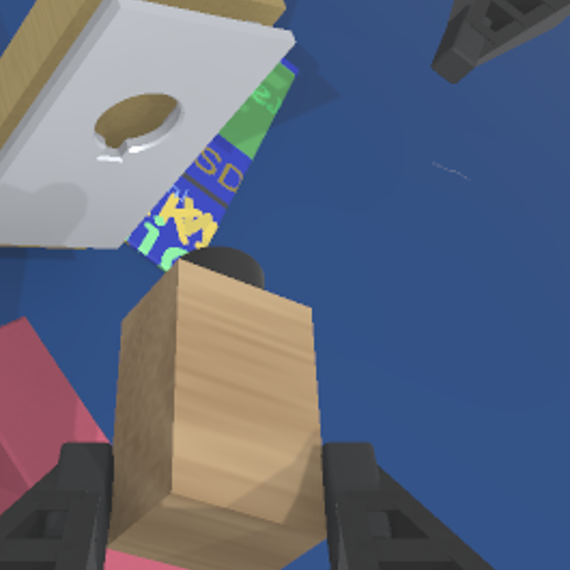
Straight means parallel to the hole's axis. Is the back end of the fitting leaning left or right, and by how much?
Left, 16°
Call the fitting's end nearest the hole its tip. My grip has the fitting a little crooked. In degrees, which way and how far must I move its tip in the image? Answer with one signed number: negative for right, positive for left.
16°
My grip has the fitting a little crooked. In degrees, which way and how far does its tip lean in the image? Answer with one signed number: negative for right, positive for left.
-16°
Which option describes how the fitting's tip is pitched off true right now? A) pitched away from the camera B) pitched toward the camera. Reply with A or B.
A
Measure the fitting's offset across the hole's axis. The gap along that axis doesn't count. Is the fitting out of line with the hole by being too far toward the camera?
Yes
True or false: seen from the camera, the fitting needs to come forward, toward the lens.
False
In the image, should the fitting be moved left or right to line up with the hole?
Left
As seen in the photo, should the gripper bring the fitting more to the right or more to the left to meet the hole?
It should bring it more to the left.
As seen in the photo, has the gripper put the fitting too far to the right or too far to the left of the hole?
It has put it too far to the right.
